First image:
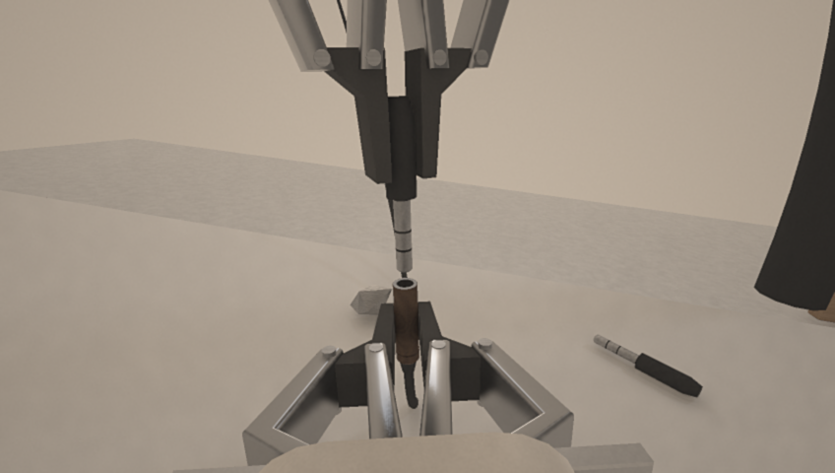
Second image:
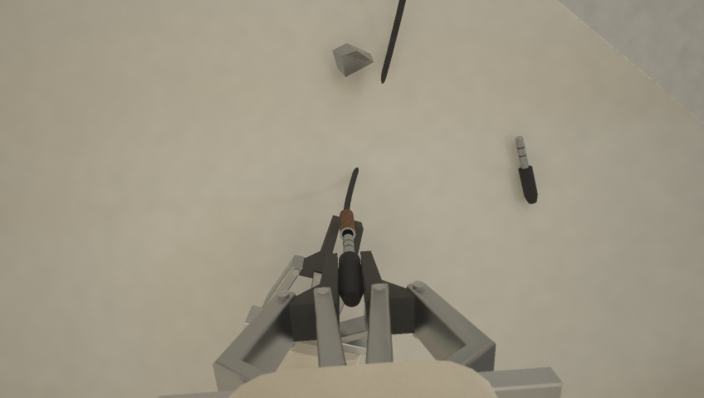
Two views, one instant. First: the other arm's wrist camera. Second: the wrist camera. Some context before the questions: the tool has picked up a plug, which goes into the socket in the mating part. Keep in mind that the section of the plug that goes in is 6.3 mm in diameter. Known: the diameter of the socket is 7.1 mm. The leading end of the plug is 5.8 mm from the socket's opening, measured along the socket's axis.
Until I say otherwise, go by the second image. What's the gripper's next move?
It's lined up and straight, so slide it straight in.
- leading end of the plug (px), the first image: x=404, y=270
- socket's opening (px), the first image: x=405, y=283
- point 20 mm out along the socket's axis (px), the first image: x=403, y=236
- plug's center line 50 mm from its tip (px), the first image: x=399, y=141
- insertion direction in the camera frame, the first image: [0.02, 0.93, 0.36]
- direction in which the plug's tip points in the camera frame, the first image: [0.03, 0.93, 0.36]
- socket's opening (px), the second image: x=347, y=234
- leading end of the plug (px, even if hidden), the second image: x=348, y=238
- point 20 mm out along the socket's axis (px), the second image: x=348, y=248
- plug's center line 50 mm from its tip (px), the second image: x=350, y=281
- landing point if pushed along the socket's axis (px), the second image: x=347, y=234
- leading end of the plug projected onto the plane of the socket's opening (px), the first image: x=405, y=283
